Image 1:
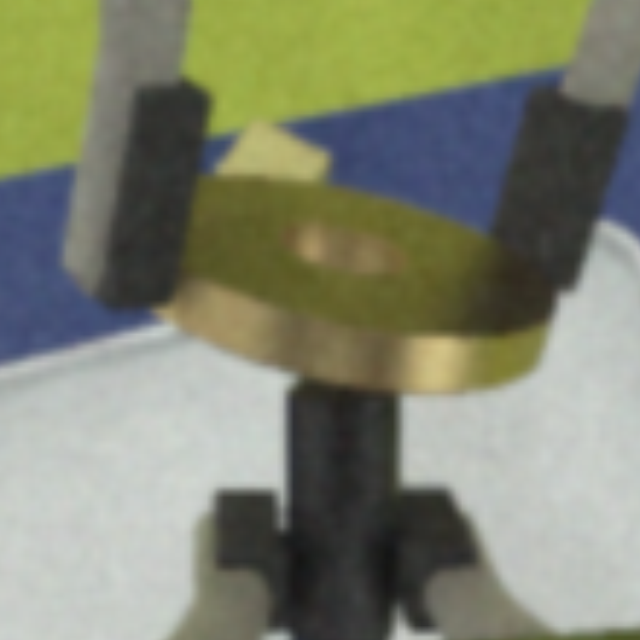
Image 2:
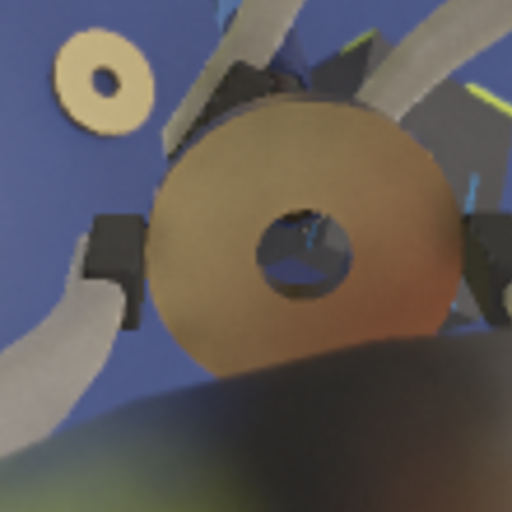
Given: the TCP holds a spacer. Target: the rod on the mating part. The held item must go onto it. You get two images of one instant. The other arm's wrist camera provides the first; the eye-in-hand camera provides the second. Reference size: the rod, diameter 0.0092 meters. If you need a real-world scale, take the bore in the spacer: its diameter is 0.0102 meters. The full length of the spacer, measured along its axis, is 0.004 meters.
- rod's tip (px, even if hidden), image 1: [343, 366]
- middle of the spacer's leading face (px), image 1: [330, 302]
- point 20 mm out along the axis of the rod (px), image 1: [346, 104]
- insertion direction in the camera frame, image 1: [0.01, 0.97, 0.24]
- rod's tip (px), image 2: [294, 204]
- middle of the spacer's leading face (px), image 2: [301, 241]
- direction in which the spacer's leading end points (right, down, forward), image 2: [0.01, -0.31, 0.95]
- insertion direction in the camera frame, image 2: [-0.05, -0.56, 0.83]
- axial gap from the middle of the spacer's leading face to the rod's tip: 4.9 mm
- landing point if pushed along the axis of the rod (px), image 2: [295, 215]
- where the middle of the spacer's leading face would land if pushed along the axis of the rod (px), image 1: [329, 363]
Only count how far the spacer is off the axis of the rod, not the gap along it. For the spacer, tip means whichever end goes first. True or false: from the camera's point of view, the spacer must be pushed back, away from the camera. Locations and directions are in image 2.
False
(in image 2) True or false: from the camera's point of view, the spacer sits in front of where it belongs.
False
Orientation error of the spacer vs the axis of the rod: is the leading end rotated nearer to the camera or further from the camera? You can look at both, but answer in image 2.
further
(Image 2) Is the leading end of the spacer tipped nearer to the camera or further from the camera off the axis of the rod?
further
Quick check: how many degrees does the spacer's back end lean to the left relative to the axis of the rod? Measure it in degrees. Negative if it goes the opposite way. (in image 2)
0
